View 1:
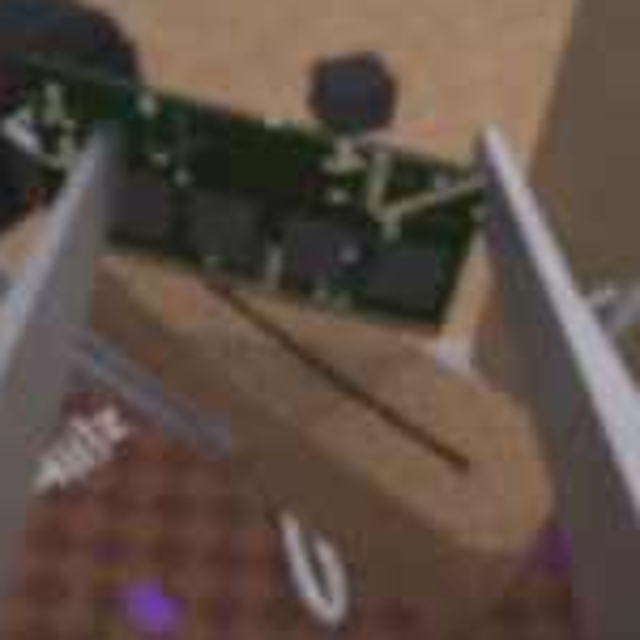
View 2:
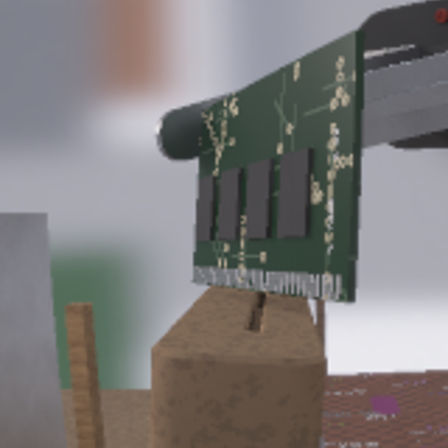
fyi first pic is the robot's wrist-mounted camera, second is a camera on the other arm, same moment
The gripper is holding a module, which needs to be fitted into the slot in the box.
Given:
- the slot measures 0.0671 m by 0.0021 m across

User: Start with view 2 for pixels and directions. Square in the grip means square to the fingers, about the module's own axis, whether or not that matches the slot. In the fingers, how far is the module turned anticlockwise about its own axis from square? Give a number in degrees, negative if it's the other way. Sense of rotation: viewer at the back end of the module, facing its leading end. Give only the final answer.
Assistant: -14
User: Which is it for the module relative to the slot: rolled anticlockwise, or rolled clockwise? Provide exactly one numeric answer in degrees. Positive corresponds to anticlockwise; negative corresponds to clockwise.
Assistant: 27
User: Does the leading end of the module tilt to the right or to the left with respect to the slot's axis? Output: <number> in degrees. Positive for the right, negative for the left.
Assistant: 0
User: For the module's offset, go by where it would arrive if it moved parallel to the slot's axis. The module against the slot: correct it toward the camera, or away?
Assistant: away
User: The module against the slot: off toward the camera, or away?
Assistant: toward the camera
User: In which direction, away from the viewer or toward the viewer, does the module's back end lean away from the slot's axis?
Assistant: Away
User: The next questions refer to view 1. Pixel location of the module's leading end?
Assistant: [240, 287]
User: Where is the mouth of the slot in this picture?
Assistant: [299, 350]
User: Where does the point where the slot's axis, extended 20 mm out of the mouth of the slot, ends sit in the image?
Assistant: [301, 278]
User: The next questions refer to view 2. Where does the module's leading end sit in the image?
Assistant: [254, 291]
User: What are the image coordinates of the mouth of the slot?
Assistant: [259, 302]
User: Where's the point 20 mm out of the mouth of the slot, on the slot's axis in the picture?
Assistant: [264, 209]
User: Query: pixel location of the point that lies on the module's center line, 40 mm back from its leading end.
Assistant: [264, 88]
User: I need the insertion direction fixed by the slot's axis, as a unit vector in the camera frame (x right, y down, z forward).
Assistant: [-0.05, 0.99, 0.10]
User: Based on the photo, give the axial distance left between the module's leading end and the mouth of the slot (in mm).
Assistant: 4.1 mm
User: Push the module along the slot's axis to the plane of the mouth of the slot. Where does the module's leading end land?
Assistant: [253, 311]
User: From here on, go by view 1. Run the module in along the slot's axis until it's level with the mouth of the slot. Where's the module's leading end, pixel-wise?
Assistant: [241, 301]
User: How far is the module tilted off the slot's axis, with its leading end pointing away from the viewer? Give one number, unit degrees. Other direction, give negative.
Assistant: 3
